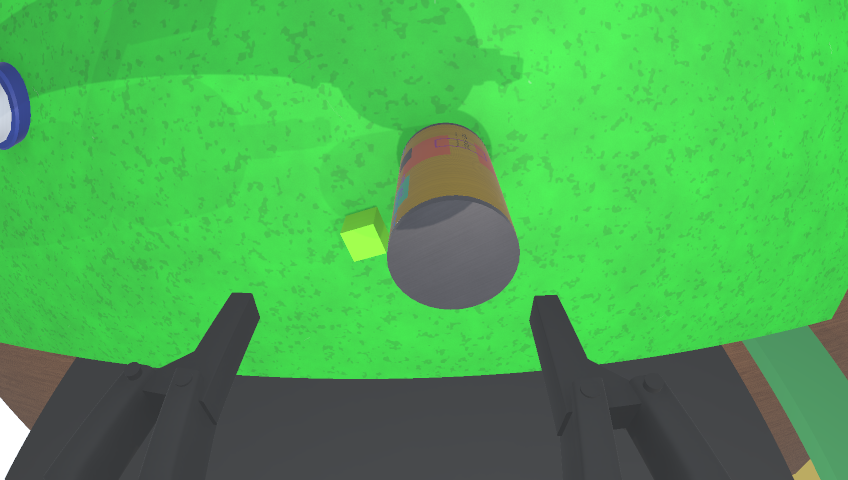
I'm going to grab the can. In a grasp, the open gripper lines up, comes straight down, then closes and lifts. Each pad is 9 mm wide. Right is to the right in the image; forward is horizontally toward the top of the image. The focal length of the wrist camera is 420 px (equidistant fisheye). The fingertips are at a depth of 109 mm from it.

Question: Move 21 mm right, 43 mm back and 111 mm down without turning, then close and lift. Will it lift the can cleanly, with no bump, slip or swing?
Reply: Yes.

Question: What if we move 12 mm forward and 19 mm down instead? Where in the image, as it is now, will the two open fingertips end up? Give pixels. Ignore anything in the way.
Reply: (268, 234) and (524, 234)

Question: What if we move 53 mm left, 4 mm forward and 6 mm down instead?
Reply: (121, 274) and (335, 281)

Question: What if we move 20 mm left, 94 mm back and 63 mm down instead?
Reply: (300, 359) and (440, 363)
